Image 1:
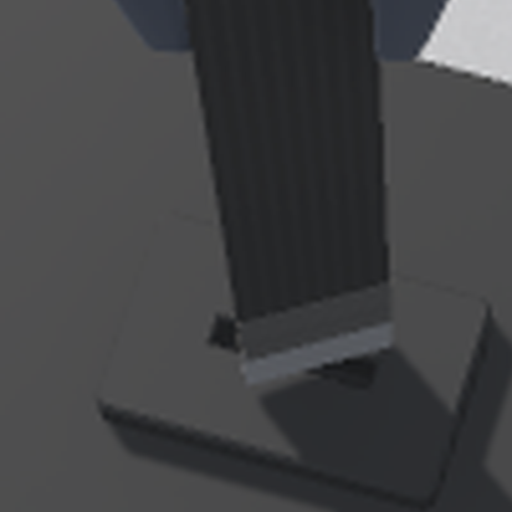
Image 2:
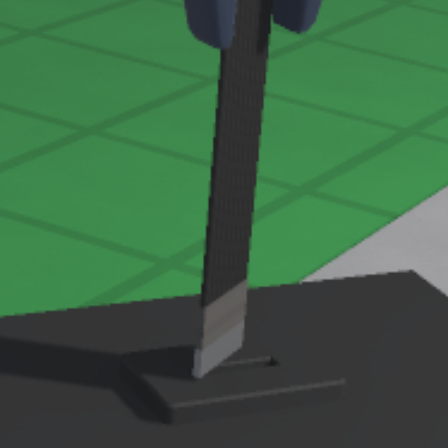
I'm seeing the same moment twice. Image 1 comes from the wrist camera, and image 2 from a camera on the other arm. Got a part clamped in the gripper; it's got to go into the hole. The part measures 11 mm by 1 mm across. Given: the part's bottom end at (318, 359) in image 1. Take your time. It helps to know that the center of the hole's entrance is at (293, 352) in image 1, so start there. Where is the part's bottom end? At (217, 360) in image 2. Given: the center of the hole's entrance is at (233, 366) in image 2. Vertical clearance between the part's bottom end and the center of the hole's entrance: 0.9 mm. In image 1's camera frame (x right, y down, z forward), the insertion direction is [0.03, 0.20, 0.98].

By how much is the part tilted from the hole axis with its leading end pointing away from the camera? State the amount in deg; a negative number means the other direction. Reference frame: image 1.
-1.8
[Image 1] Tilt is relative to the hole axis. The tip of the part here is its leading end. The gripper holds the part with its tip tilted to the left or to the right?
The tip is tilted to the left.
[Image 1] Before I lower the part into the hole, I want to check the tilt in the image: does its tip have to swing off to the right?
Yes
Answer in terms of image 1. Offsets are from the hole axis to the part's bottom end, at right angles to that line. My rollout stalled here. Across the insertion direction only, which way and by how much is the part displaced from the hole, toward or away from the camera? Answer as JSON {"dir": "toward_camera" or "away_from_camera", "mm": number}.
{"dir": "toward_camera", "mm": 1.4}
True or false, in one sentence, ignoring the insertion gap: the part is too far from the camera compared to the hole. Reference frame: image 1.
False, it is not too far from the camera.
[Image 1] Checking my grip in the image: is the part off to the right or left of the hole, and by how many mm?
Right, 1.7 mm
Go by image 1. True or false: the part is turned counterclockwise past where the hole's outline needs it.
True
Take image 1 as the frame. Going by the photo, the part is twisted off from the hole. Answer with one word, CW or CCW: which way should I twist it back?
CW
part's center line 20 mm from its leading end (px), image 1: (305, 233)
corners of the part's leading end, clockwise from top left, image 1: (244, 373), (388, 333), (392, 345), (247, 385)
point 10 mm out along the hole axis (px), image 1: (279, 297)
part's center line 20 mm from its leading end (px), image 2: (230, 221)
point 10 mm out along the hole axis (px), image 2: (239, 296)
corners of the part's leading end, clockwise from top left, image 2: (192, 375), (235, 343), (242, 346), (199, 378)
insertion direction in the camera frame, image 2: [-0.11, 0.90, 0.41]
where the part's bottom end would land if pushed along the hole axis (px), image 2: (217, 367)
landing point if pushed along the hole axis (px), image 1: (319, 364)
